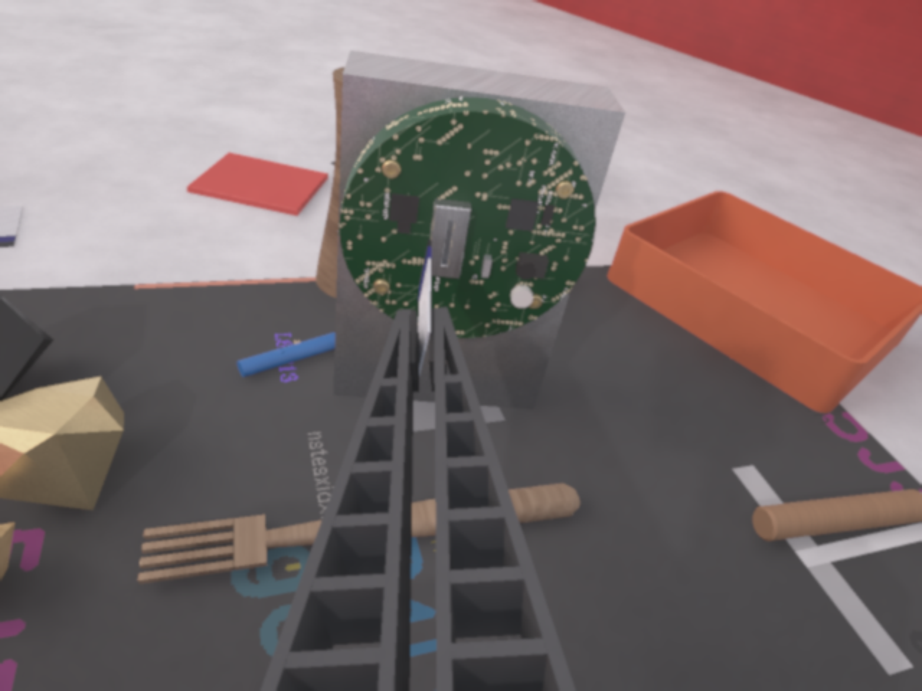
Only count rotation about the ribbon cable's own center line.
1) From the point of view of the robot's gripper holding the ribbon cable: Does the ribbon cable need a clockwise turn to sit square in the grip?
no
